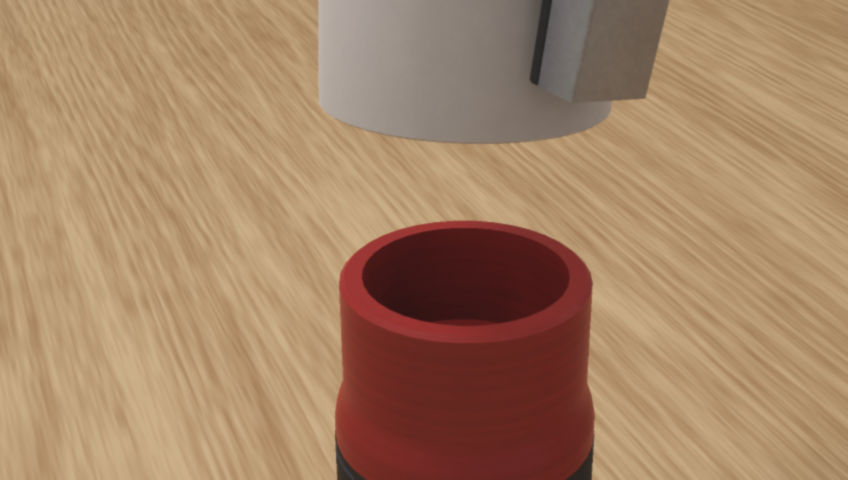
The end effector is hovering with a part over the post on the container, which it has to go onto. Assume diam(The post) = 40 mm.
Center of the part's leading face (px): (464,102)
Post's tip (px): (465,273)
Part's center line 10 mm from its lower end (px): (466,36)
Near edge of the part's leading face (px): (464,144)
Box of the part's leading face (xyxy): [319, 68, 610, 144]
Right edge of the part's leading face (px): (609,107)
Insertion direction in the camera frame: [0.01, 0.89, 0.45]
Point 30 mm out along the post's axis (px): (467,94)
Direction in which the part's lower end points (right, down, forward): [-0.02, 0.93, 0.36]
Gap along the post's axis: 28.1 mm
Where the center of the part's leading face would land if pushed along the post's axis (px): (463,268)
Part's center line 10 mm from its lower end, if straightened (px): (464,38)

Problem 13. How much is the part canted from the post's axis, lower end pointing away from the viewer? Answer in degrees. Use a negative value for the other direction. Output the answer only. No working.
-6

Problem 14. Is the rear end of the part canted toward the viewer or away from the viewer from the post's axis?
Away

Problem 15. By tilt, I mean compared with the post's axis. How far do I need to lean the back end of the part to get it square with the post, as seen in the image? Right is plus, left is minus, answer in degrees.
-2°

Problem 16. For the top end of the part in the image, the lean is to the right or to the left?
right

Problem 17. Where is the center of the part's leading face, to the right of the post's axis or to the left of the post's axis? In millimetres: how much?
0.4 mm left

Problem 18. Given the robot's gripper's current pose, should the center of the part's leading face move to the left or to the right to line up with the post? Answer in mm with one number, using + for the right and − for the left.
0.4

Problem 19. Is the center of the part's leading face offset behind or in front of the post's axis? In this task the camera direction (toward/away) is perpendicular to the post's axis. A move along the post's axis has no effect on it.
Behind

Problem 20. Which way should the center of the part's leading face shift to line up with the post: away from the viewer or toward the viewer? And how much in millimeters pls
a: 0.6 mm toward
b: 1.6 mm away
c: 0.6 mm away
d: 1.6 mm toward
d
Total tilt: 6 deg
